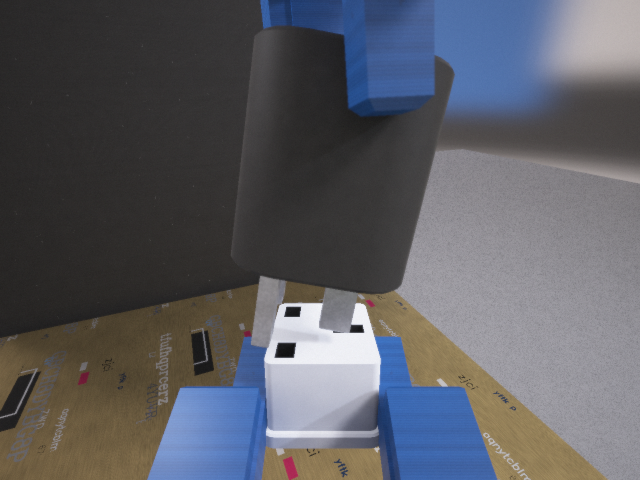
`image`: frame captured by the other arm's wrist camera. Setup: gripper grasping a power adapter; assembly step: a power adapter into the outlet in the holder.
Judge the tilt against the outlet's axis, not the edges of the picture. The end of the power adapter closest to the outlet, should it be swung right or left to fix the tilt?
It should be swung right.
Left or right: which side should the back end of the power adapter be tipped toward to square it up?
Left
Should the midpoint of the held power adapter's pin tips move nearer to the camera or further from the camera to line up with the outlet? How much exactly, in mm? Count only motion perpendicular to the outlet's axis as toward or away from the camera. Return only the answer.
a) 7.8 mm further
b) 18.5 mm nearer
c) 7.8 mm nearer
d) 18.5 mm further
a
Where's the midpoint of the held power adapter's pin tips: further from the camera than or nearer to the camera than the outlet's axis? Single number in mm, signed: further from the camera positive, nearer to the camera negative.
-7.8
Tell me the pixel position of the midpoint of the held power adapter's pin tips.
[305, 323]
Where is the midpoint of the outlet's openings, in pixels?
[322, 328]
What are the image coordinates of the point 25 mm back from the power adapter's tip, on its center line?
[322, 232]
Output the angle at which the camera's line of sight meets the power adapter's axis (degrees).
61 degrees
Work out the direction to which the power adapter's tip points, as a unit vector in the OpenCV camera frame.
[-0.17, 0.95, 0.26]
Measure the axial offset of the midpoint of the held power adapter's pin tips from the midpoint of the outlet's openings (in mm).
5.9 mm
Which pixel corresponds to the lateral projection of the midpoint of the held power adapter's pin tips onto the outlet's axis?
[322, 310]
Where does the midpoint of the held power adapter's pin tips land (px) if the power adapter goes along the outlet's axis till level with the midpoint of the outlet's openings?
[305, 343]
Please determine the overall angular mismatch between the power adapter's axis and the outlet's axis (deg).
10 degrees
